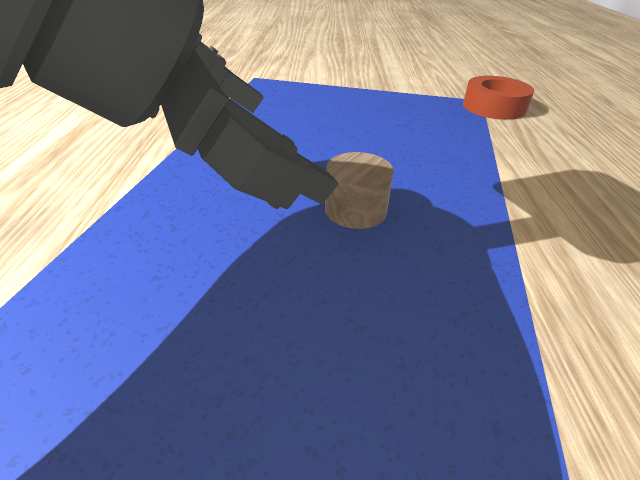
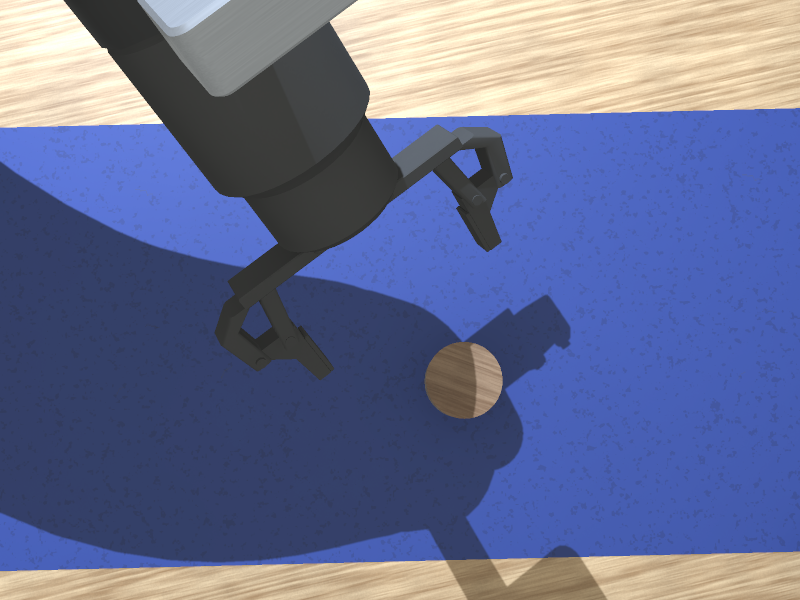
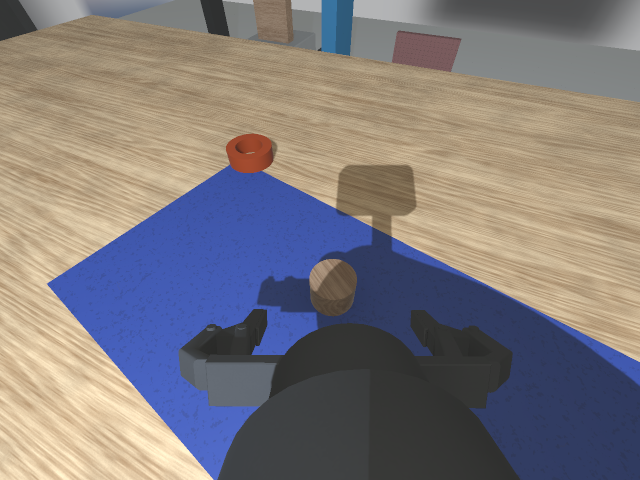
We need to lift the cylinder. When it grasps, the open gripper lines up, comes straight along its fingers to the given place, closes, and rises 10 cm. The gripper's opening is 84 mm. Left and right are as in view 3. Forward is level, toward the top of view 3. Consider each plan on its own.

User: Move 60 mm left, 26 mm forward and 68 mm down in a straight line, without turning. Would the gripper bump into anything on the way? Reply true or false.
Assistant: true

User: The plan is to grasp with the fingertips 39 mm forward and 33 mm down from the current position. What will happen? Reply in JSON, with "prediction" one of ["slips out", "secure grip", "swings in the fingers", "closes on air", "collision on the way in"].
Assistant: {"prediction": "secure grip"}

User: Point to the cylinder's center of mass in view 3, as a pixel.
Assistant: (332, 287)

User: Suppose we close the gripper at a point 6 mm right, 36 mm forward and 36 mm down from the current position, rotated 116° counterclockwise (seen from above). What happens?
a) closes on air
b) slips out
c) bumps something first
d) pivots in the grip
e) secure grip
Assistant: e

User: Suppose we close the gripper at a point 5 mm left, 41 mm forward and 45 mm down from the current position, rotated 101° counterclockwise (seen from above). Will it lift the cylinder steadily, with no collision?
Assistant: Yes.

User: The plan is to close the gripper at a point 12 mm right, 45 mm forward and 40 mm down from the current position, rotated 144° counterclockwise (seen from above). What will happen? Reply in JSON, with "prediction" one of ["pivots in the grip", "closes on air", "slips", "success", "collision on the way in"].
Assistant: {"prediction": "slips"}

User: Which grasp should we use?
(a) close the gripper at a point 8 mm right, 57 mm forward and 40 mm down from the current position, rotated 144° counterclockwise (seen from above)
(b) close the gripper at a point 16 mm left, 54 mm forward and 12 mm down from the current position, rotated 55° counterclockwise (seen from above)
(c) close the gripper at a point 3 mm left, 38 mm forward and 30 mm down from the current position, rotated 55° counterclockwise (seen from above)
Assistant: (c)

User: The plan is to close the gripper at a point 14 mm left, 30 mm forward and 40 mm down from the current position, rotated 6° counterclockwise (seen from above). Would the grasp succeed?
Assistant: No.

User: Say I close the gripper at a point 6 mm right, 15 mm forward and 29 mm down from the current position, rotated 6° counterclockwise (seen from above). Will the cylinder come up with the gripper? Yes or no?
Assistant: No

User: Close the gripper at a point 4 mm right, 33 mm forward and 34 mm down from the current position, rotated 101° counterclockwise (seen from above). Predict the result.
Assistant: It's held firmly, and lifts cleanly.

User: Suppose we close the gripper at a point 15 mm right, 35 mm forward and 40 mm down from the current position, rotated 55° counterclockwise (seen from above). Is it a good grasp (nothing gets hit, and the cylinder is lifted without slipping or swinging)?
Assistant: No.

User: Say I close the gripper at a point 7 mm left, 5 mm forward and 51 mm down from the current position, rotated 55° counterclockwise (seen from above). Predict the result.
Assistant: A finger hits the table on the way in.
